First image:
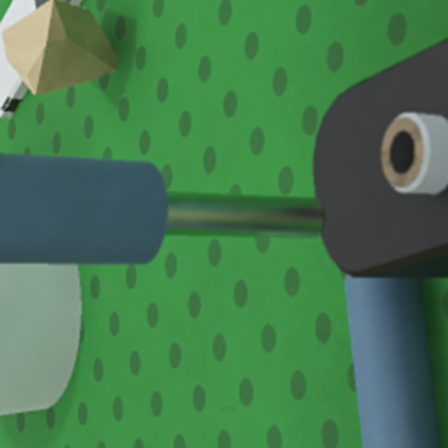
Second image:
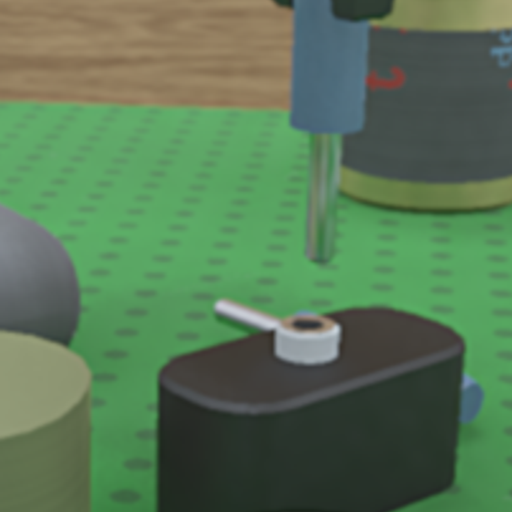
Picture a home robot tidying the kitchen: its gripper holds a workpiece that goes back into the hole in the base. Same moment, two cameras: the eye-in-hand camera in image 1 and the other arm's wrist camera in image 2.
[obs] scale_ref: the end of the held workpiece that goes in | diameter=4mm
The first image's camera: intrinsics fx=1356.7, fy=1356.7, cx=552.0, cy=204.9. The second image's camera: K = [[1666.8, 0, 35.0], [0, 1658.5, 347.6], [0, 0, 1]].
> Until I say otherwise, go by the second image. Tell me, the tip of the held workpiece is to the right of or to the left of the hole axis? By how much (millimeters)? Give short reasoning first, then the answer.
Tip at [319, 260], hole at [307, 324]
Gap along the axis ≈ 6.0 mm
Pushed straight in, it lands at [317, 303]
Its miss has a component of 9.3 px right
Scale that way ≈ 7.82 px/mm
Offset = 9.3 / 7.82 = 1.2 mm
Final answer: 1.2 mm right
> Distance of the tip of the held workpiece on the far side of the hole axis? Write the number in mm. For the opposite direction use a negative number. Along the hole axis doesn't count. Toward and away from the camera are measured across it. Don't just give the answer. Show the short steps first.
The second image: tip at [319, 260], hole at [307, 324]
The first image: tip at [317, 218], hole at [402, 152]
Let g be the gap along the axis, d the offset away from the second image's camera, and s the offset to the right in the second image
s ≈ 1.2 mm
In the second image it looks 8.5 mm out along the axis: 0.94 g + 0.34 d = 8.5
In the first image it looks 7.0 mm across the axis (down is positive): 0.88 d - 0.48 s = 7.0
Solving: g = 5.9 mm, d = 8.6 mm
Final answer: 8.6
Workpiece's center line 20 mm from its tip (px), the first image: [122, 212]
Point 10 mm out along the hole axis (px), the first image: [315, 146]
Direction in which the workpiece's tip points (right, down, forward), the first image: [0.74, 0.03, 0.67]
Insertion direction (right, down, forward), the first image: [0.74, 0.03, 0.67]
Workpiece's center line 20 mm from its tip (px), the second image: [326, 110]
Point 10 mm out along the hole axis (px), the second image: [310, 250]
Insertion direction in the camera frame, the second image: [0.02, 0.93, 0.36]
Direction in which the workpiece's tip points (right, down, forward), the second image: [0.02, 0.93, 0.36]
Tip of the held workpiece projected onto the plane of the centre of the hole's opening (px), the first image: [368, 219]
